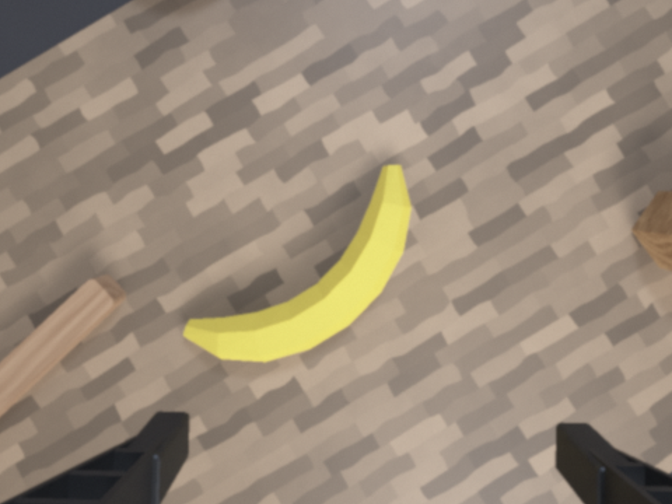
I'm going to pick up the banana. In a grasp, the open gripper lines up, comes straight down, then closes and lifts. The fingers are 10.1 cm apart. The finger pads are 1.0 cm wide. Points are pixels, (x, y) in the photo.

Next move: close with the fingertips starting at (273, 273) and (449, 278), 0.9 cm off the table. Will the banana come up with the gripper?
Yes.
